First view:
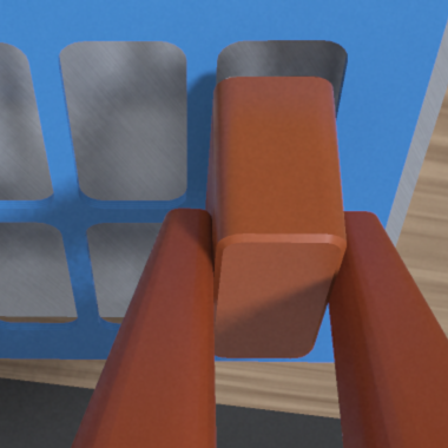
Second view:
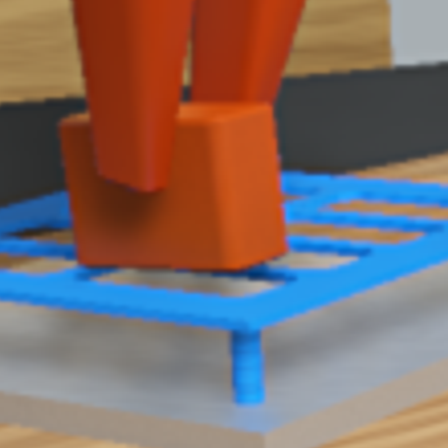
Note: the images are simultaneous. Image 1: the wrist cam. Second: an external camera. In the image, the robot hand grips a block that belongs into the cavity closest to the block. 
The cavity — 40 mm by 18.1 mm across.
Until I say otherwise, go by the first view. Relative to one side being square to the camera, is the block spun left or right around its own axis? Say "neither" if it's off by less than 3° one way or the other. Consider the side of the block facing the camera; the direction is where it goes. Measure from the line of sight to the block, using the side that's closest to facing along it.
right
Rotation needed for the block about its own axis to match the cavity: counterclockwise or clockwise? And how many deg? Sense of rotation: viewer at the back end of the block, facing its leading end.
counterclockwise, 1°
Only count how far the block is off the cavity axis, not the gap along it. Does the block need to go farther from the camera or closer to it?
Closer to the camera, by 1.4 mm.
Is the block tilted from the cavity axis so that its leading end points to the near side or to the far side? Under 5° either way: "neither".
neither
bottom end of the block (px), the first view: (262, 152)
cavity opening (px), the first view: (273, 134)
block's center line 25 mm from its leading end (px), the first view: (269, 299)
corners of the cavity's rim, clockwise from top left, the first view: (217, 40), (351, 39), (319, 209), (211, 209)
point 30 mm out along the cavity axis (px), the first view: (281, 305)
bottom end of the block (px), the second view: (181, 261)
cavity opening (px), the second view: (183, 277)
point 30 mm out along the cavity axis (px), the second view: (171, 105)
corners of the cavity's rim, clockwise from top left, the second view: (62, 278), (130, 257), (307, 276), (241, 298)
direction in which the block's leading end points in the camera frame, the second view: [0.12, 0.97, 0.21]
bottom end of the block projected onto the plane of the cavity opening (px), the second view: (182, 274)
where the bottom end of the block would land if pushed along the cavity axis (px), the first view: (262, 140)
